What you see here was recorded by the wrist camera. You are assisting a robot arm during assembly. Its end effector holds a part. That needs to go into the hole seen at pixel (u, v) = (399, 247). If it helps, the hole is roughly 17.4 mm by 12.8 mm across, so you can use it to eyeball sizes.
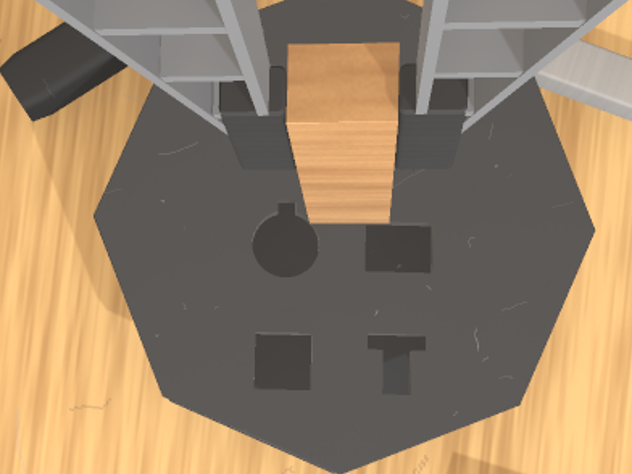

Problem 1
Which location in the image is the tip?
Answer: [349, 194]
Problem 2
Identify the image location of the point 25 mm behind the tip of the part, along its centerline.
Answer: [347, 156]
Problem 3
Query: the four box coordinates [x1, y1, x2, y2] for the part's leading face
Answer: [309, 166, 390, 223]
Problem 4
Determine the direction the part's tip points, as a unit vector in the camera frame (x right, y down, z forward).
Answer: [0.09, 0.04, 0.99]
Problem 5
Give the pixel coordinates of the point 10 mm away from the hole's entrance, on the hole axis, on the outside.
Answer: [405, 238]
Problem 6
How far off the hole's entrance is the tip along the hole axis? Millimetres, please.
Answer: Can't tell exactly when looking along the axis: about 36 to 63 mm. A side view would settle it.
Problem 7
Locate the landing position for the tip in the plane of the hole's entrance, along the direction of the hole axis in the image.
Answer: [332, 243]
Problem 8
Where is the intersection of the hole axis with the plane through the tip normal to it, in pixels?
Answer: [431, 200]
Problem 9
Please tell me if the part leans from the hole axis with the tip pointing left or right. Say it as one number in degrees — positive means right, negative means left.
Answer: 7
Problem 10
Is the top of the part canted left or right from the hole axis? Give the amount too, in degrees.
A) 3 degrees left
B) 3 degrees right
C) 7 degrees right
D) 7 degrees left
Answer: D
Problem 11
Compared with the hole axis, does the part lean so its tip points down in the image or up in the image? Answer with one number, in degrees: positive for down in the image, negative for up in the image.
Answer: 1
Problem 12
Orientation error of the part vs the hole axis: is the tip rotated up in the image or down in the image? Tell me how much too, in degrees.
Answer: 1 degree down
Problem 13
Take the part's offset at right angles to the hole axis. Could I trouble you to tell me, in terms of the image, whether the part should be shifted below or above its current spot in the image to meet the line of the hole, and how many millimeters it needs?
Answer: Below, 1.0 mm
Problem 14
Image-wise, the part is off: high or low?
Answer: High
